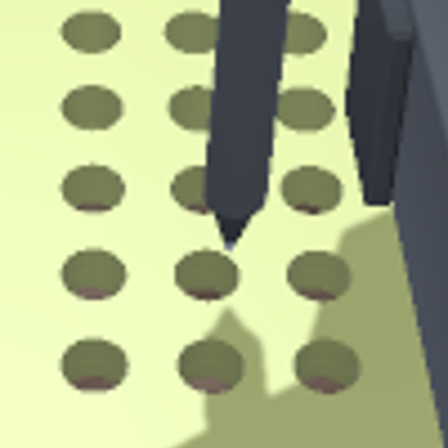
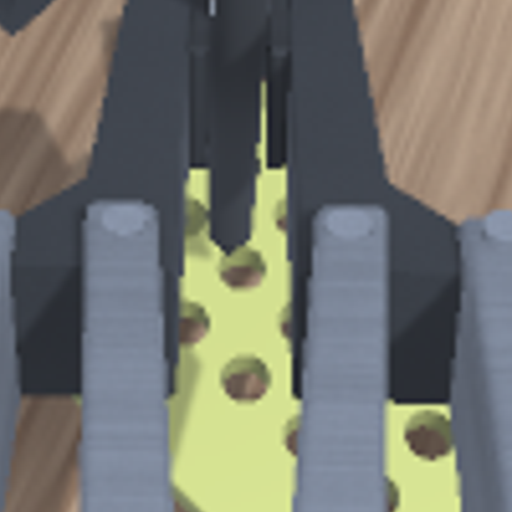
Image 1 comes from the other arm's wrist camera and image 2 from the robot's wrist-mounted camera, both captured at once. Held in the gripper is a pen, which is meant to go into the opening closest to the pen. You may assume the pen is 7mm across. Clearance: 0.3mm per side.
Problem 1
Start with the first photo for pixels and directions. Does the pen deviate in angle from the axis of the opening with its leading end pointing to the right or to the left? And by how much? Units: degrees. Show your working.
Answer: Leading end at (228, 249)
30 mm back along its center line: (248, 63)
If it were straight, that would be at (248, 63)
The difference has a component of 0.0 px to the left
At about 9.8 px/mm, that's 0.0 / 9.8 = 0.0 mm
Its upper end leans asin(0.0 / 30) = 0° that way
=> 0°
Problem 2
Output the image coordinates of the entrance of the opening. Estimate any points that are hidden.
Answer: (206, 275)
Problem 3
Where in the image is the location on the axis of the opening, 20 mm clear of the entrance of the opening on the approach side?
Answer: (218, 158)
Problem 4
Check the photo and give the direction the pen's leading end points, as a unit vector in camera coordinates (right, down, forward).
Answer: [0.03, 0.72, 0.69]
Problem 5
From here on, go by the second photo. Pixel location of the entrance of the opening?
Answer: (242, 268)
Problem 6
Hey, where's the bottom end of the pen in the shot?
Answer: (228, 255)
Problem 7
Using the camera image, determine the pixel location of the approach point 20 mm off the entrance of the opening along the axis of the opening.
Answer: (245, 211)
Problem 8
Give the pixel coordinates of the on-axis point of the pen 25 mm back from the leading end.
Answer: (232, 180)
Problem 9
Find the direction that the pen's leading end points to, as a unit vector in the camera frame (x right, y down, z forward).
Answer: [-0.01, 0.55, 0.83]
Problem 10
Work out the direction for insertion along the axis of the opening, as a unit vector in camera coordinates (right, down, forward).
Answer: [-0.01, 0.55, 0.83]
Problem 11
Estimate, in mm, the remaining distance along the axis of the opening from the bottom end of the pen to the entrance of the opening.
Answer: 6.1 mm
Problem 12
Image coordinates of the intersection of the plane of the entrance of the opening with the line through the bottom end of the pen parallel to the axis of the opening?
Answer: (227, 271)
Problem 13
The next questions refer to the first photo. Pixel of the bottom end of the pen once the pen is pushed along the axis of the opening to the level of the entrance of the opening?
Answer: (225, 284)
